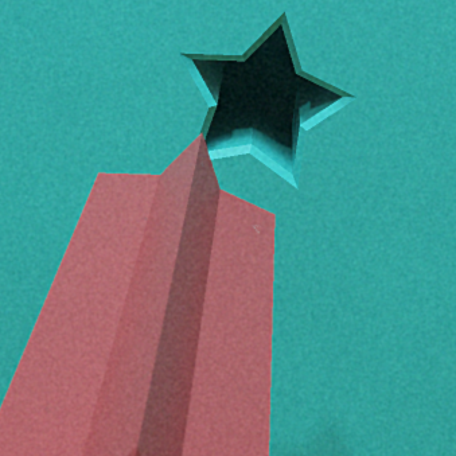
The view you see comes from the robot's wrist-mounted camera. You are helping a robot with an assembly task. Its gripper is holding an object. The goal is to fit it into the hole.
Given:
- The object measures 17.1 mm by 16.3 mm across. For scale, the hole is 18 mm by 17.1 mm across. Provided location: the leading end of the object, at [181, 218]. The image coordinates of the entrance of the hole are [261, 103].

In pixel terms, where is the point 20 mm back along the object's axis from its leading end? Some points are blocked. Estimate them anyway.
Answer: [166, 289]
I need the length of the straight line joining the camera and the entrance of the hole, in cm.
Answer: 18.4 cm
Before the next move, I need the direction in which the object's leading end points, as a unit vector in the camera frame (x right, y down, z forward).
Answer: [-0.06, -0.31, 0.95]
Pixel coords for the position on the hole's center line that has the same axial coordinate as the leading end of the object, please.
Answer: [256, 184]
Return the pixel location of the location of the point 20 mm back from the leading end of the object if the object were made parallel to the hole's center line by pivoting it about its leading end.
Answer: [166, 289]
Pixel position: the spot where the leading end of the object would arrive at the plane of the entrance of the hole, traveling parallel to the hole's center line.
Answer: [200, 132]
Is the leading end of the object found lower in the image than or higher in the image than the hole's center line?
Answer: Lower
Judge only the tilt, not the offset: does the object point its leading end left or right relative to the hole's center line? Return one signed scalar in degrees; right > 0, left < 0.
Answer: 0
